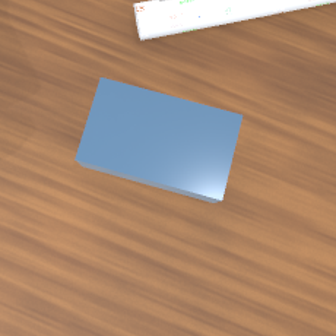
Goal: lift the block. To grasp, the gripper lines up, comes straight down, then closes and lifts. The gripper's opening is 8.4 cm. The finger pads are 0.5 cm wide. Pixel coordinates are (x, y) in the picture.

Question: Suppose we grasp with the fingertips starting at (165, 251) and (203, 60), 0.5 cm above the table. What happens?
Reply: It's held firmly, and lifts cleanly.
